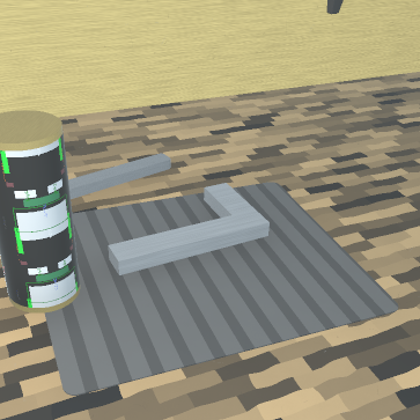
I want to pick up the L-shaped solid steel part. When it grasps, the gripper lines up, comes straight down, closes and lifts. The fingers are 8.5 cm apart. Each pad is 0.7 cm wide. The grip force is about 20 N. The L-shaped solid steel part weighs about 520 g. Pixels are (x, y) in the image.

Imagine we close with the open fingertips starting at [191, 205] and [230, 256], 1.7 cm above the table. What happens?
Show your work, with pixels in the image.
Way in: clear.
Between the pads: nothing. They close 0.2 cm short of it.
Answer: The fingers miss it, and close on air.
